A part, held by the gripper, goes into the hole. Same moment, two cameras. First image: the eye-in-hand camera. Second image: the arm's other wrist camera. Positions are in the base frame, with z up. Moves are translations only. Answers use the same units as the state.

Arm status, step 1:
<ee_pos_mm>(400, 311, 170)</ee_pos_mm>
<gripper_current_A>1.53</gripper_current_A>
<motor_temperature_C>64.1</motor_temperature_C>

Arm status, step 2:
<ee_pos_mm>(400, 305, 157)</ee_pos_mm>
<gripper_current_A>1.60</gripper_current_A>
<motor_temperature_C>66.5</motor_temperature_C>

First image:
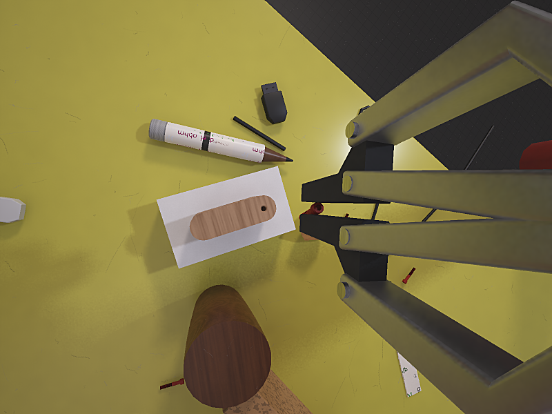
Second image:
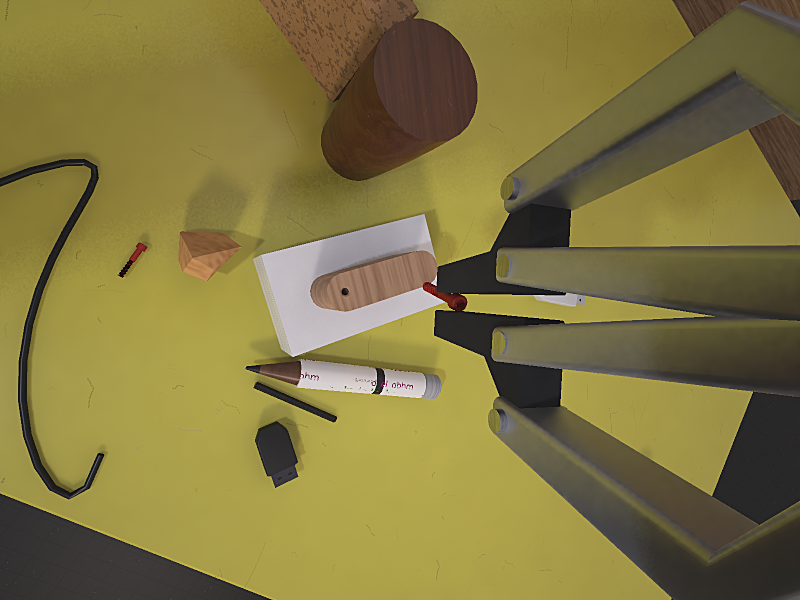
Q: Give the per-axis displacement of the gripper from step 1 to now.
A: (0, -6, -13)
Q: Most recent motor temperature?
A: 66.5 C
